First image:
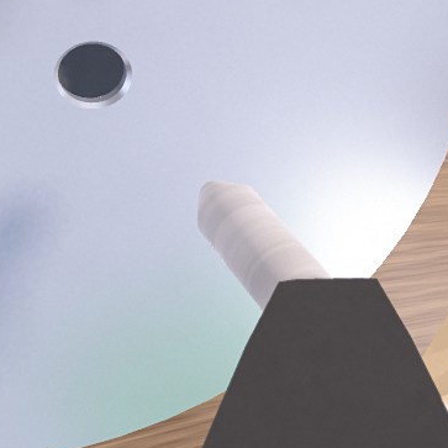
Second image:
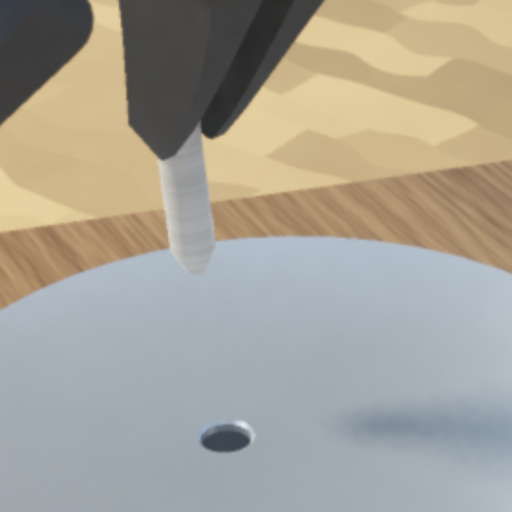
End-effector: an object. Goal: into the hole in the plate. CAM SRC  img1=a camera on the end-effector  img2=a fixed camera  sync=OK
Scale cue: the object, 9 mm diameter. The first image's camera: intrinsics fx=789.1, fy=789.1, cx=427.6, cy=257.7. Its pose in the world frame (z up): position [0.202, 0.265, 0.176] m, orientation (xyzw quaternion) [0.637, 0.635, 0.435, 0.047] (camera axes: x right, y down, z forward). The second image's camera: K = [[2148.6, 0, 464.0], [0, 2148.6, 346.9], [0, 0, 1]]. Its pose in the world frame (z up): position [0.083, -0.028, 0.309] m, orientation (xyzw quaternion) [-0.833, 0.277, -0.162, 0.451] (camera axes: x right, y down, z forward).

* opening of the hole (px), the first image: [93, 75]
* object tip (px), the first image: [210, 191]
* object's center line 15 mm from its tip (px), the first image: [263, 253]
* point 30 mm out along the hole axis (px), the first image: [144, 178]
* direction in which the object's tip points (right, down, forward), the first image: [-0.60, -0.57, 0.56]
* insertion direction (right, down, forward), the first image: [-0.49, -0.61, 0.62]
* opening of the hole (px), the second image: [225, 435]
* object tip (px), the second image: [196, 271]
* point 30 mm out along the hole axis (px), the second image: [219, 312]
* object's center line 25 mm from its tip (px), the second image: [180, 155]
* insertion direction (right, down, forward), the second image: [-0.02, 0.84, 0.54]
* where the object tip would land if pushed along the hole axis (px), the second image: [204, 420]
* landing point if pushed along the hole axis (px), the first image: [140, 69]
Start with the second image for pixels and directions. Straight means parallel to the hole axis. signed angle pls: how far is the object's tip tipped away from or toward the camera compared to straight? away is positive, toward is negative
-6°
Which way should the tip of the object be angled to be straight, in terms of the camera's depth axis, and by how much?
Away from the camera, 6°
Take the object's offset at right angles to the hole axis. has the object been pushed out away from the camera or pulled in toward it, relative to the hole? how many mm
pushed out away from the camera, 6.0 mm
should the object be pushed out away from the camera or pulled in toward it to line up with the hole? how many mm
pulled in toward the camera, 6.0 mm
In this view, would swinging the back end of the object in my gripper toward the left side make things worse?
Yes
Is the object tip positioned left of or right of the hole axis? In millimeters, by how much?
left, 4.2 mm
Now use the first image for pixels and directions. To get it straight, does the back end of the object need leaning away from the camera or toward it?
Toward the camera
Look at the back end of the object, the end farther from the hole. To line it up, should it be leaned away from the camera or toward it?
Toward it
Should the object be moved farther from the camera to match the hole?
No
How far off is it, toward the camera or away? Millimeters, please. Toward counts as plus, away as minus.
-2.1 mm
